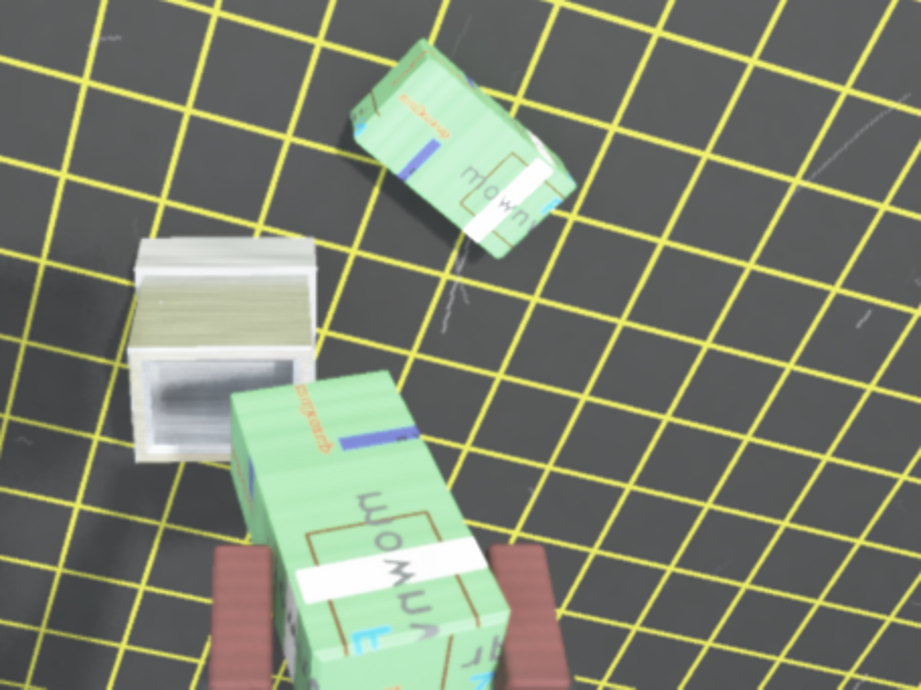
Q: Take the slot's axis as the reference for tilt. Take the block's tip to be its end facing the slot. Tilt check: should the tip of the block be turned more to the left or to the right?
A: right
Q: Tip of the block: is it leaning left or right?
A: Left.
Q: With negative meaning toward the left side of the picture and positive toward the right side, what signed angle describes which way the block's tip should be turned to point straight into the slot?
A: +14°
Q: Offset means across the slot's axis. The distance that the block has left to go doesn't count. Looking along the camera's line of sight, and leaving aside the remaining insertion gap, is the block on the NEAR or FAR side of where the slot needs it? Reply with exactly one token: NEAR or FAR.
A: NEAR
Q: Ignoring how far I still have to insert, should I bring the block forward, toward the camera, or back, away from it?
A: I should bring it back.
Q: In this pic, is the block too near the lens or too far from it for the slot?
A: Too near
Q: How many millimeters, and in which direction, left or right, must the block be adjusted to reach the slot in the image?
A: 13 mm, left
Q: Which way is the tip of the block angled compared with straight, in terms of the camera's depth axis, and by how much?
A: Toward the camera, 6°
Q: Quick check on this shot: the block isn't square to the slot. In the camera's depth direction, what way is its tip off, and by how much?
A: Toward the camera, 6°
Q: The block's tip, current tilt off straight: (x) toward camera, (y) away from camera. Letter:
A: x
